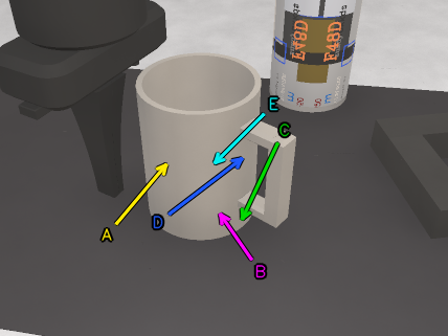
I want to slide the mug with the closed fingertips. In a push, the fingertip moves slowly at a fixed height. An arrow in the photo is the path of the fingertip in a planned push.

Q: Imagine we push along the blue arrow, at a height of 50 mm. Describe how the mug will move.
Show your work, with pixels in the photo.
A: The push goes from [169, 213] to [241, 159].
In the photo, it goes mostly right.
The center of mass is at [208, 158]. Projected to the push's height, it's at [207, 144].
The push's line passes below the center of mass.
Pushing right, below the center of mass, turns it counterclockwise.
Answer: It slides, and turns counterclockwise by about 30° (seen from above).
